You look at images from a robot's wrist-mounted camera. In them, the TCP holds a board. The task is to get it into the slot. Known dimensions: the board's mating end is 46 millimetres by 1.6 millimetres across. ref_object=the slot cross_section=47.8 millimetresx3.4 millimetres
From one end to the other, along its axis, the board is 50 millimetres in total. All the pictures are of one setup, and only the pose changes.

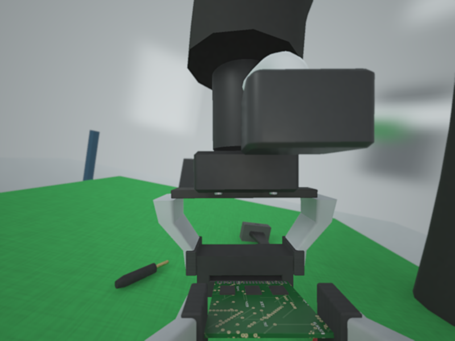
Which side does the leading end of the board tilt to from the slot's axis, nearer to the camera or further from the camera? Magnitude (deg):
further, 13.8 degrees
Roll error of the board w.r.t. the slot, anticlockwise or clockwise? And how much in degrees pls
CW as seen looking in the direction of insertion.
0.0 degrees
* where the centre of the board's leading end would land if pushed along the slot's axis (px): [250, 278]

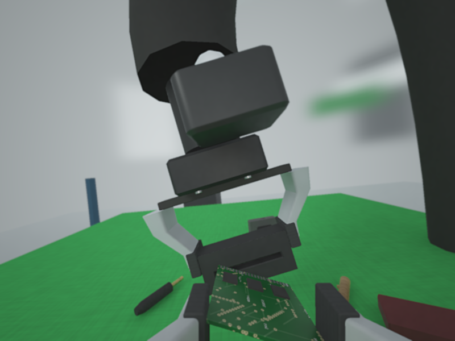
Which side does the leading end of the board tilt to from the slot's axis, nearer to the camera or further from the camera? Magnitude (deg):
further, 5.2 degrees
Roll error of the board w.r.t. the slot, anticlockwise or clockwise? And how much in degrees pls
clockwise, 30.3 degrees
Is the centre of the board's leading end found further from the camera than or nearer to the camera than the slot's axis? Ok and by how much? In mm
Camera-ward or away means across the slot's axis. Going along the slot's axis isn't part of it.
further, 4 mm
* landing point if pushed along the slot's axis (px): [251, 269]

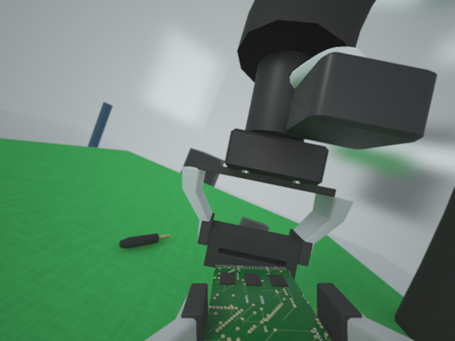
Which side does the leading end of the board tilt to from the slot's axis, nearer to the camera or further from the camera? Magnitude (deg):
0.0 degrees
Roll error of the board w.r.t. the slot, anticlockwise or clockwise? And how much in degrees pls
anticlockwise, 9.5 degrees
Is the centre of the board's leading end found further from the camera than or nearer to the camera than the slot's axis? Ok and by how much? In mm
further, 1 mm
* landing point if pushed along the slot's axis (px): [249, 260]

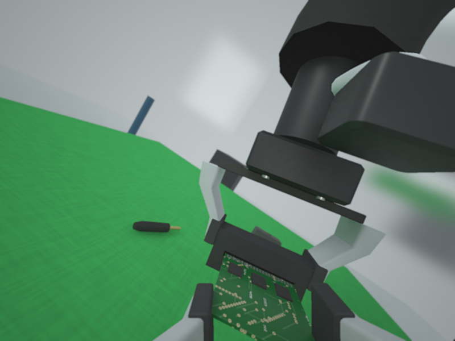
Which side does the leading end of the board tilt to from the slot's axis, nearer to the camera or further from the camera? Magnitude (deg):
nearer, 0.3 degrees
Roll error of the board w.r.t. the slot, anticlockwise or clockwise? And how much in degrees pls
0.0 degrees
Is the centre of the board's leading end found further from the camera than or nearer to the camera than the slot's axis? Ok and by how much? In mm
0 mm
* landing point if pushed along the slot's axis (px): [257, 268]

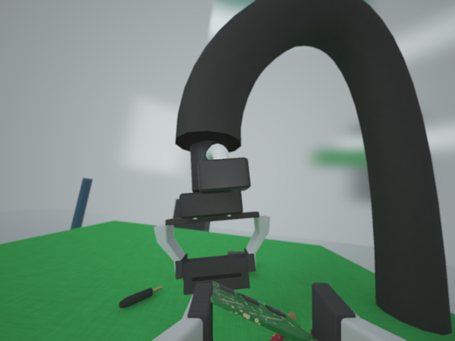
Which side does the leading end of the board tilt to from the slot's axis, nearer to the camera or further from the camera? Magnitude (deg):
further, 13.5 degrees
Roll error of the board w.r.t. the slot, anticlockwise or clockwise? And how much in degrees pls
clockwise, 26.1 degrees
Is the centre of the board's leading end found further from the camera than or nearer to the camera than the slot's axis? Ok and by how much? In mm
nearer, 9 mm
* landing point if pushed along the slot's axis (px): [238, 264]

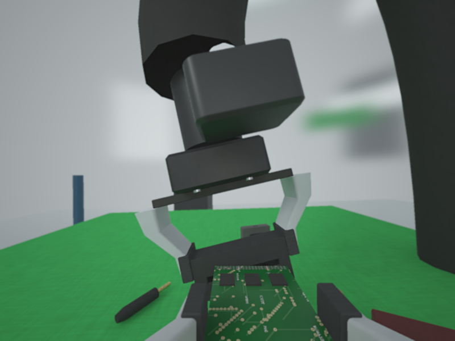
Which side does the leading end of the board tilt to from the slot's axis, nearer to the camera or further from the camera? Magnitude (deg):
nearer, 4.3 degrees
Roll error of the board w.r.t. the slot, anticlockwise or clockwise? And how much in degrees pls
clockwise, 12.7 degrees
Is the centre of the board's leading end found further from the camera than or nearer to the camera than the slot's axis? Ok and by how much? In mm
nearer, 2 mm
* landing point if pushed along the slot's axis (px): [250, 266]

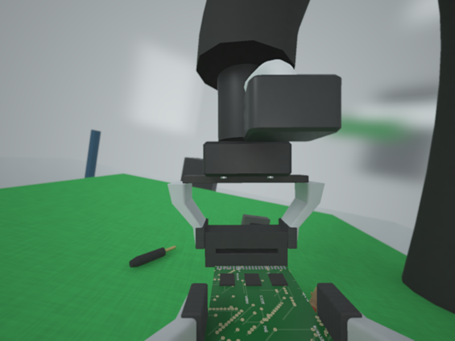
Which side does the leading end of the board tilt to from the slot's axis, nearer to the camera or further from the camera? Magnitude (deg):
0.0 degrees
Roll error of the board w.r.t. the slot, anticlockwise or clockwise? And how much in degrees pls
0.0 degrees
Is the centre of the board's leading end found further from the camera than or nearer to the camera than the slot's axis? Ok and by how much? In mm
0 mm
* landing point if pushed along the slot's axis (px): [247, 251]

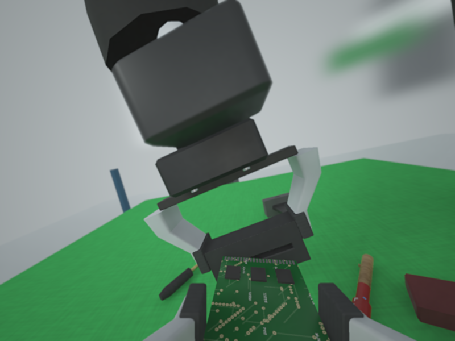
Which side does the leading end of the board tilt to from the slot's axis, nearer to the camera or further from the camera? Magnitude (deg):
nearer, 2.1 degrees
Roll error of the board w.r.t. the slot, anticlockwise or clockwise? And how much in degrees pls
clockwise, 22.9 degrees
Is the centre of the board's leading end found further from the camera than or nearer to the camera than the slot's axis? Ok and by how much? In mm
0 mm
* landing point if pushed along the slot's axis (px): [258, 257]
